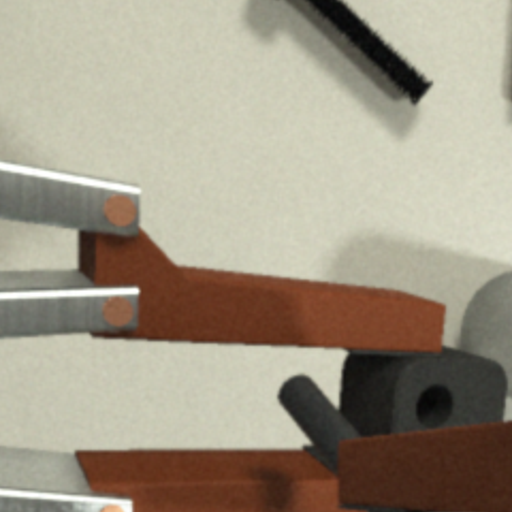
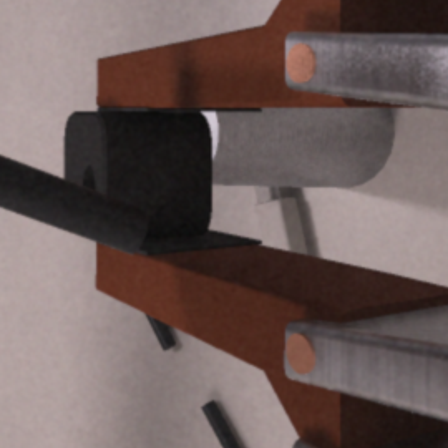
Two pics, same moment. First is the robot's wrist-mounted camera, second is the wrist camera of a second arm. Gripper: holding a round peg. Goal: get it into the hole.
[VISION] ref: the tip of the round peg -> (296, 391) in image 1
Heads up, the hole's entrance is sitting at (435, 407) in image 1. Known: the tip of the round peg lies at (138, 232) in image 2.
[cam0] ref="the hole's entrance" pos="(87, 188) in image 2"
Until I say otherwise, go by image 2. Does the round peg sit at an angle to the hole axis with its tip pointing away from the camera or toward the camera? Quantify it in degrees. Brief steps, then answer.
If it were straight, the round peg would be seen about 70° from end-on
It's seen about 71° from end-on
Its tail end leans 71 - 70 = 1° away from the camera, so its tip points toward the camera
=> toward, 1°
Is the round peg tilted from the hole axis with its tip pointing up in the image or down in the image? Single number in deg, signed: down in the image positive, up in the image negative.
22
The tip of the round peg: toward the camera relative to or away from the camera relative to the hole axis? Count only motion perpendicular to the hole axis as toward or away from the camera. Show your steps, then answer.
Image 2: tip at (138, 232), hole at (87, 188)
Image 1: tip at (296, 391), hole at (435, 407)
Let g be the gap along the axis, d the offset away from image 2's camera, and s the offset downward in image 2
s ≈ 7.0 mm
In image 2 it looks -6.9 mm out along the axis: 0.96 g + 0.29 d - 0.01 s = -6.9
In image 1 it looks -22.0 mm out along the axis: 0.6 g + 0.73 d - 0.34 s = -22.0
Solving: g = 1.3 mm, d = -28.0 mm
=> toward
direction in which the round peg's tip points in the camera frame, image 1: [-0.52, -0.60, 0.61]
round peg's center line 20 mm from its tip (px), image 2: (4, 182)
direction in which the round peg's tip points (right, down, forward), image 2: [0.88, 0.37, 0.28]
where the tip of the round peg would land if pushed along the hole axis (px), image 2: (147, 231)
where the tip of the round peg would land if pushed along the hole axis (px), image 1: (292, 389)
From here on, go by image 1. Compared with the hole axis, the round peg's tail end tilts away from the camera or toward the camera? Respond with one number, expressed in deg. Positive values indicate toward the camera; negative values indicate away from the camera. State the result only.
-10
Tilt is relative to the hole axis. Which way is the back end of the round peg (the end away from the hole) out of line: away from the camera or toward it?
Away from the camera
